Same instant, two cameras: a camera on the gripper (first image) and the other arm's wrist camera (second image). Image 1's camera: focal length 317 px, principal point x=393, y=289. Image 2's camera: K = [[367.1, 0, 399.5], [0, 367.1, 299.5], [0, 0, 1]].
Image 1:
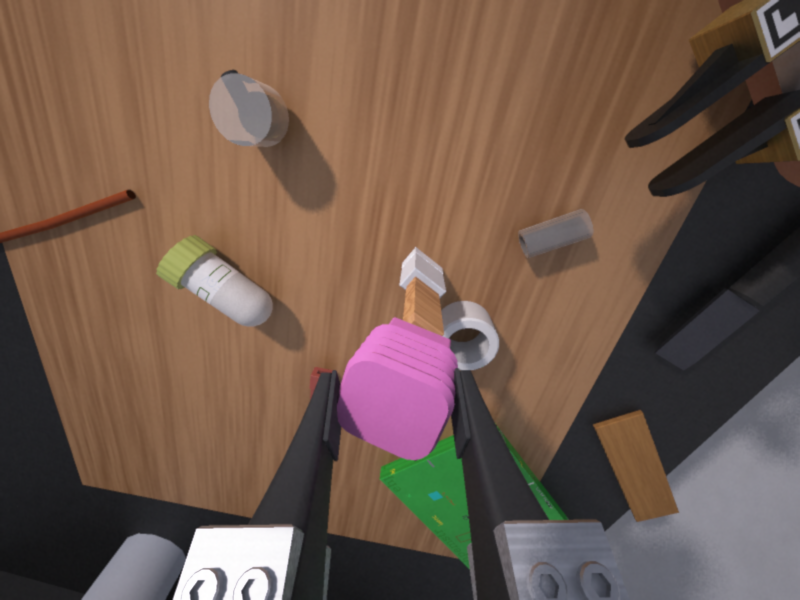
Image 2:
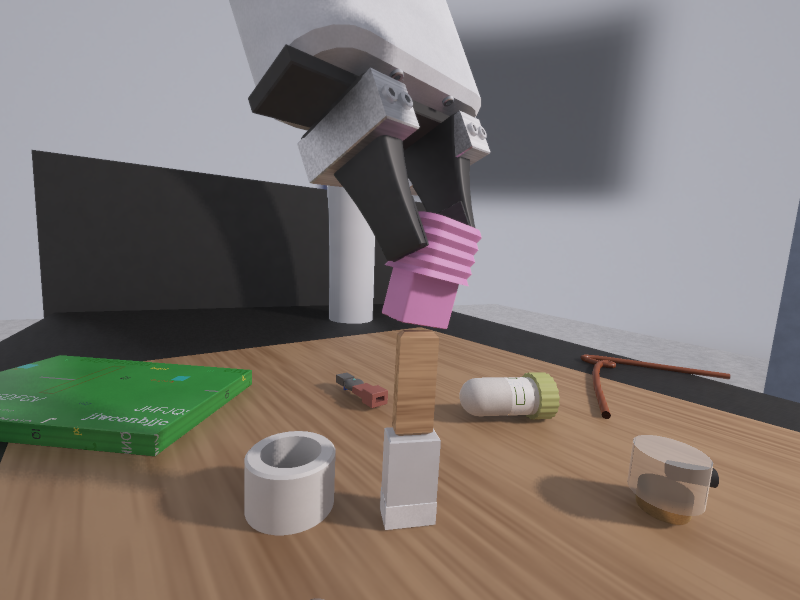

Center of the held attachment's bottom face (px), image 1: x=415, y=344
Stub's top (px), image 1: x=423, y=331
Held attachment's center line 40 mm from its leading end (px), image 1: x=390, y=407
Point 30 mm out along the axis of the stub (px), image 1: x=424, y=381
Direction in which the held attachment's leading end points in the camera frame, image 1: [0.24, -0.27, 0.93]
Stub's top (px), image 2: x=418, y=331
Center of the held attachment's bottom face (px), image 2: x=414, y=321
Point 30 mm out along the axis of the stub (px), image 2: x=422, y=255
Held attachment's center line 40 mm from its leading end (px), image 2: x=439, y=226
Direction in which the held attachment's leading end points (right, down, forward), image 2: [-0.25, 0.97, 0.08]
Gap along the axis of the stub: 3.0 mm
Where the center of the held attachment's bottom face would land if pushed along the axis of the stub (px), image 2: x=414, y=328
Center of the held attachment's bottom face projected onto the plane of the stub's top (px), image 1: x=415, y=340
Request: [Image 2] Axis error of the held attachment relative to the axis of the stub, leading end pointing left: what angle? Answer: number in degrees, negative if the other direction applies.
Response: 11
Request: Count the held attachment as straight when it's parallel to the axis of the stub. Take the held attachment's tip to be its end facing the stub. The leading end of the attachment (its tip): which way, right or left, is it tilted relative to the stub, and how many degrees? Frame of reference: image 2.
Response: Left, 11°
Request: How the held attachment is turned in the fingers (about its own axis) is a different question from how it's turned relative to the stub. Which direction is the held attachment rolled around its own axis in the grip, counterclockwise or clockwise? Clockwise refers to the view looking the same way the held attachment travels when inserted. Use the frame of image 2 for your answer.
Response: Clockwise
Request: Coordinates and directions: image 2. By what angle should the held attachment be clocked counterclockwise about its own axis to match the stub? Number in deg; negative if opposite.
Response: -21
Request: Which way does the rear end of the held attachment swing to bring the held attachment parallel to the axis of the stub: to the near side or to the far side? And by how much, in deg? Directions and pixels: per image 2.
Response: Near side, 3 degrees
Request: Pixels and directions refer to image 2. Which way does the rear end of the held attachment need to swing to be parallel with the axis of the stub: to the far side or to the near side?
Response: Near side
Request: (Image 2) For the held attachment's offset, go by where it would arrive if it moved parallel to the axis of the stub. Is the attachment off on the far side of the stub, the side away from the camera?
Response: Yes
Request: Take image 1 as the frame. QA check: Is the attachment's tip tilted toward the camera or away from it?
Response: The tip is tilted 7° away from the camera.
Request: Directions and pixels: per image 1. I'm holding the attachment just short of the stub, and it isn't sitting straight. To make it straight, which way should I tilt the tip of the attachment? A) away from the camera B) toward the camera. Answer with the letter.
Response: B
